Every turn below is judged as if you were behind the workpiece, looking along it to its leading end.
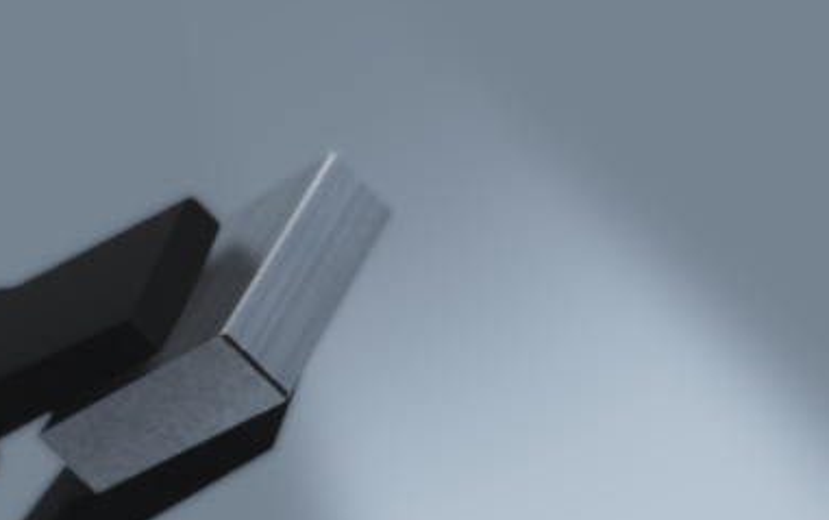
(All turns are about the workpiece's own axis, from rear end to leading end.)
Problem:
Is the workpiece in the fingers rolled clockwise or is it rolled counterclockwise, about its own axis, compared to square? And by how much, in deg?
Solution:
counterclockwise, 4 degrees
